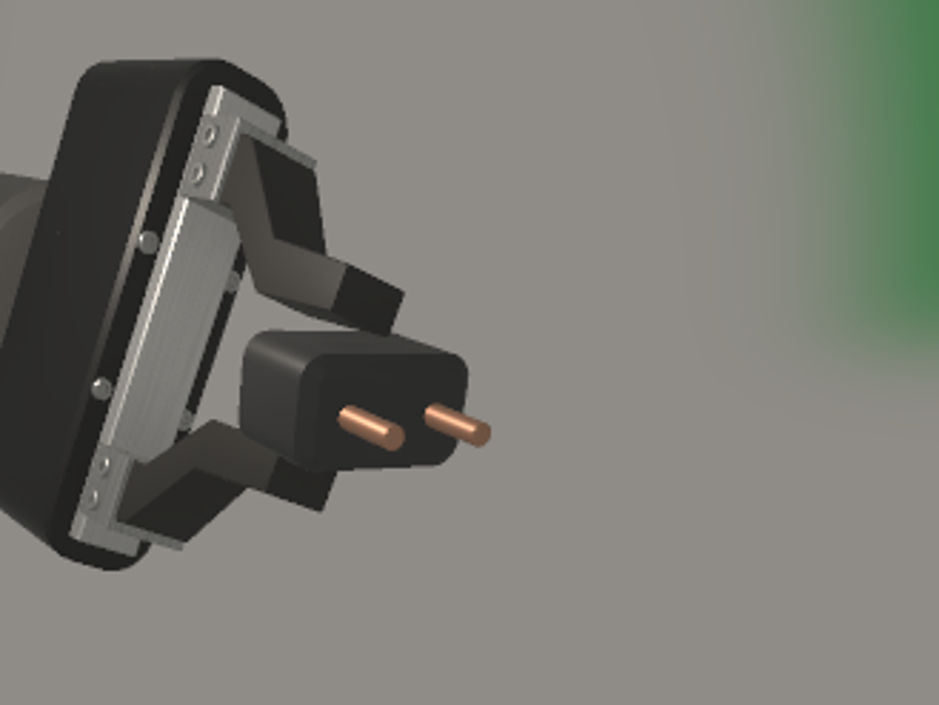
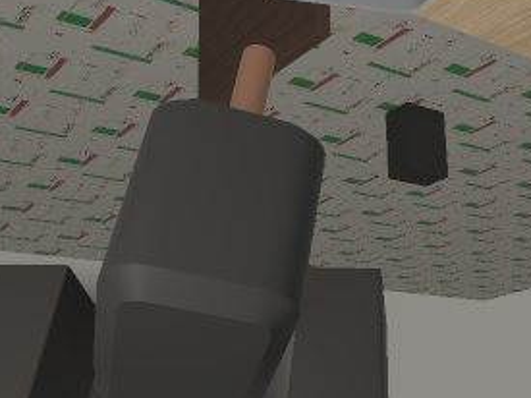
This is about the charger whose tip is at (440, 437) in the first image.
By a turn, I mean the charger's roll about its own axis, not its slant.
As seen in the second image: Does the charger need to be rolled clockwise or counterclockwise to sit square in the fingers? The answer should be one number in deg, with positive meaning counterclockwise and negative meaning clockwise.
19
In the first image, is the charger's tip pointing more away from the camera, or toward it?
toward
